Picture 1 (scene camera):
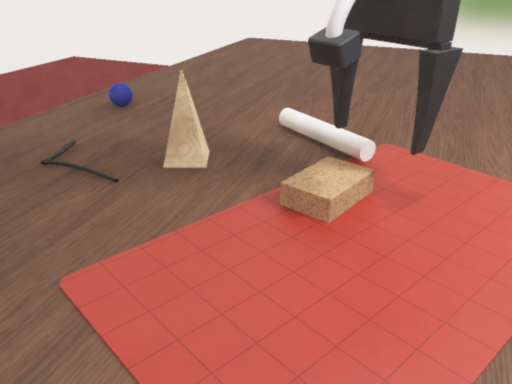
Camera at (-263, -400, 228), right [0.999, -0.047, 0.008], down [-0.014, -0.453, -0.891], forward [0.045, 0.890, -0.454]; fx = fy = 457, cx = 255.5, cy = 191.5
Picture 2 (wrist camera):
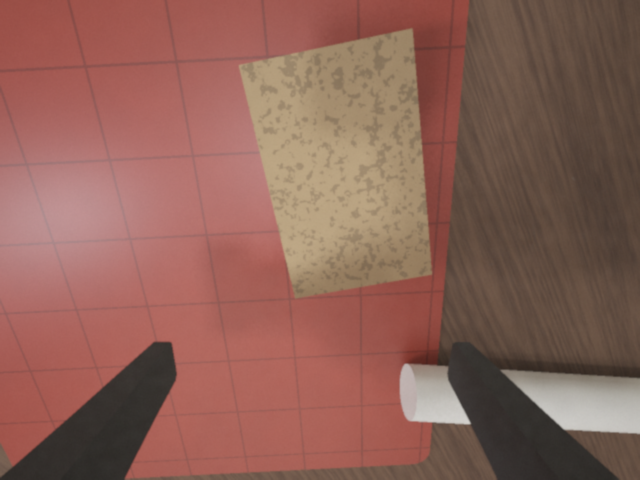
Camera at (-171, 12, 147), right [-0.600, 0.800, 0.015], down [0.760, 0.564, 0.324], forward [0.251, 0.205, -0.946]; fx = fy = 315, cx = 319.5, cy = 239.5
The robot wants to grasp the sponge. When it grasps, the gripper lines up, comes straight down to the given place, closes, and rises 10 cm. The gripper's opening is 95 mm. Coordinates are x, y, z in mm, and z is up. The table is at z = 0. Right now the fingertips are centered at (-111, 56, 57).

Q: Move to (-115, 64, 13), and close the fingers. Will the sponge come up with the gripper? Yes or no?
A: No

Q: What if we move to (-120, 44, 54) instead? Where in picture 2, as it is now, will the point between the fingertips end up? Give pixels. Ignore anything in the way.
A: (301, 319)

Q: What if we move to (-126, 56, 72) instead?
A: (342, 360)

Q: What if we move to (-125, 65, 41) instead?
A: (352, 319)
